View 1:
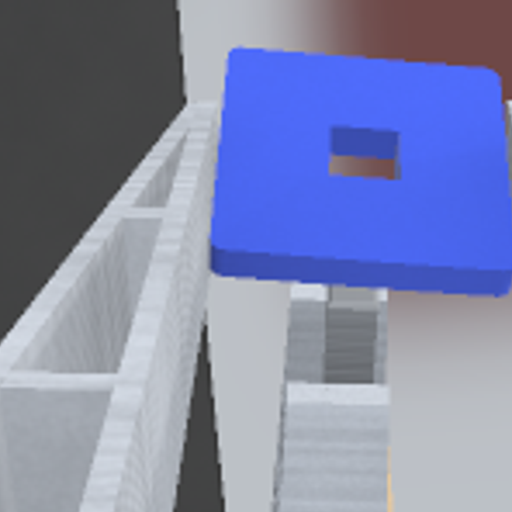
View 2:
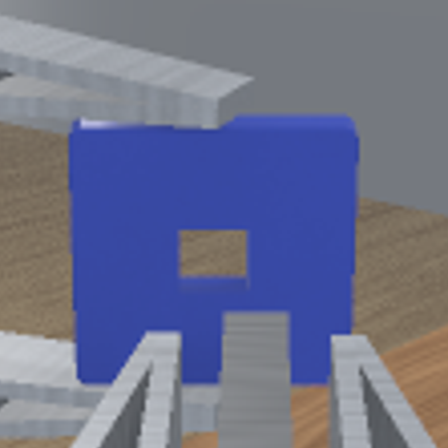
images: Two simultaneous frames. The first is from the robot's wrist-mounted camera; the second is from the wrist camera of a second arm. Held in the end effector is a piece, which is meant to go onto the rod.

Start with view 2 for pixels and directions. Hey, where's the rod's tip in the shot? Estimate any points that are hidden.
(255, 339)

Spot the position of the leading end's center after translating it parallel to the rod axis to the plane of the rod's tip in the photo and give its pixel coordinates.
(207, 337)

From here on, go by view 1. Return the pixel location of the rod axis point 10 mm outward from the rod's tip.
(355, 227)

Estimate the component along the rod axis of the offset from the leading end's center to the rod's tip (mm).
21.8

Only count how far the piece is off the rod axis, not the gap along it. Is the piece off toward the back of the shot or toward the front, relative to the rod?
Toward the front

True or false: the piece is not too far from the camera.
True

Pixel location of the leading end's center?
(360, 181)

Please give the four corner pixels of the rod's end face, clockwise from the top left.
(332, 270), (372, 271), (372, 301), (332, 300)

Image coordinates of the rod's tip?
(352, 286)

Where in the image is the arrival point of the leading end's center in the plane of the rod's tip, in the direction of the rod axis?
(353, 315)

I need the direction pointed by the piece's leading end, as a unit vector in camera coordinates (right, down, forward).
[-0.11, 0.76, 0.64]

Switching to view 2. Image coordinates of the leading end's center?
(213, 262)

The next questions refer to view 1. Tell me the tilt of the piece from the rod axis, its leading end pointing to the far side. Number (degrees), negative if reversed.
1.6

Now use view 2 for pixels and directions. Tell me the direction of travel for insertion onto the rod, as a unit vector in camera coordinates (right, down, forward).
[0.04, 0.35, -0.94]

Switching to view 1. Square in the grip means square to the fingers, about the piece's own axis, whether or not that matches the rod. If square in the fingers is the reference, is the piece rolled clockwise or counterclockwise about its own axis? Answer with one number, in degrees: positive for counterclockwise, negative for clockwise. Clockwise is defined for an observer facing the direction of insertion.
-0.2

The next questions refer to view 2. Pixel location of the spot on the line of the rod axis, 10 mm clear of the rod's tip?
(256, 302)

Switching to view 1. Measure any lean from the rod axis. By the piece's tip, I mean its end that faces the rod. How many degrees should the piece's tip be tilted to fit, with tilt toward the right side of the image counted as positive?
4.3°

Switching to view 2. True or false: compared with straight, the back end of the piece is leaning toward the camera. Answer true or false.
true

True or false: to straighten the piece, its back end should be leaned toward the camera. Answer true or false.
false
